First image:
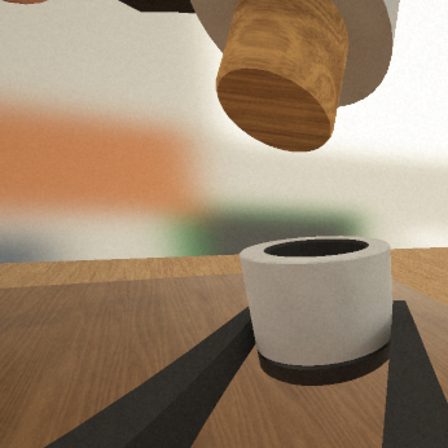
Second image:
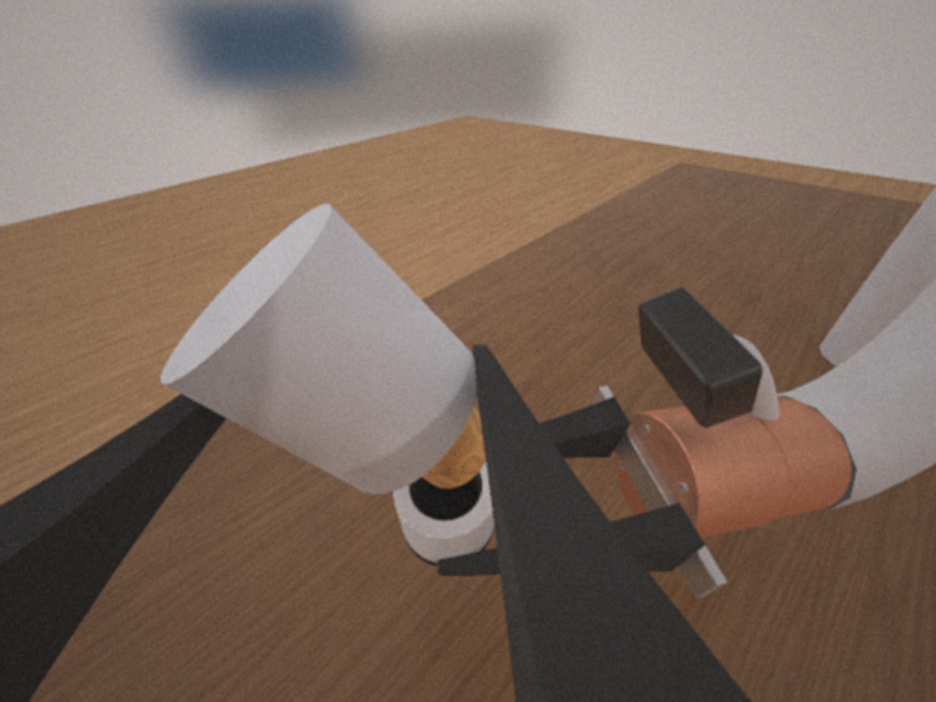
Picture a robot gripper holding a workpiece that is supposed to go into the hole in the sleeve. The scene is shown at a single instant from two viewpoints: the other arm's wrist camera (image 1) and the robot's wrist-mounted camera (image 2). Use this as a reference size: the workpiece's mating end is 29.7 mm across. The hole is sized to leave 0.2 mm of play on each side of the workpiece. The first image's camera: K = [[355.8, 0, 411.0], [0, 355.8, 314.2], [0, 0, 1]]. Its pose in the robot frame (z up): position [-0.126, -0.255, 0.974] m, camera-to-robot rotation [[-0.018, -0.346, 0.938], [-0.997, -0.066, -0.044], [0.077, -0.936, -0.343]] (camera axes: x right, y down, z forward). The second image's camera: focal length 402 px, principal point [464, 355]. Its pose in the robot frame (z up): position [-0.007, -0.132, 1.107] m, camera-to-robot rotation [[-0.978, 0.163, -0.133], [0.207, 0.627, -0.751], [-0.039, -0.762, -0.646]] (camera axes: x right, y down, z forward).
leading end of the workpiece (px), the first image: [276, 116]
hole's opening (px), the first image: [317, 246]
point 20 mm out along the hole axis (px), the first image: [310, 178]
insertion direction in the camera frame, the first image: [0.01, 0.93, 0.36]
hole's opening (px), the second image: [445, 484]
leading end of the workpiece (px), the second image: [458, 449]
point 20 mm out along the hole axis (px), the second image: [443, 460]
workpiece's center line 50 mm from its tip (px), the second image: [358, 372]
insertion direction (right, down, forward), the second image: [0.01, 0.70, 0.71]
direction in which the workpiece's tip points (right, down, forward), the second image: [0.57, 0.58, 0.58]
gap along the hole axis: 35.4 mm
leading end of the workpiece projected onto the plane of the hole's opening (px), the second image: [460, 494]
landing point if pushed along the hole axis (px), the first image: [294, 250]
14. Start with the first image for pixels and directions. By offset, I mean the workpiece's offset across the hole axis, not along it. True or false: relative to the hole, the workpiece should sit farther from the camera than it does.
True
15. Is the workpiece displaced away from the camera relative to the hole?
No
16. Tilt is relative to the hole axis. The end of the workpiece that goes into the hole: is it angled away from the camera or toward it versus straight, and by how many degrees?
Toward the camera, 31°
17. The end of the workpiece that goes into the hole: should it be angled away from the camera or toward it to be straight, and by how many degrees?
Away from the camera, 31°
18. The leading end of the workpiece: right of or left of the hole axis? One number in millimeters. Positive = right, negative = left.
-7.0
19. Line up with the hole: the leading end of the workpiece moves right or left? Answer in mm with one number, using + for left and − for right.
-7.0
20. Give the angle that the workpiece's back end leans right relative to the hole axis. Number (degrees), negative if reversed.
16
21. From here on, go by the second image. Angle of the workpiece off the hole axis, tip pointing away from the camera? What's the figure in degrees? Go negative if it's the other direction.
-4
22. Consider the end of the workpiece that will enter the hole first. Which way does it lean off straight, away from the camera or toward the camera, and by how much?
Toward the camera, 4°
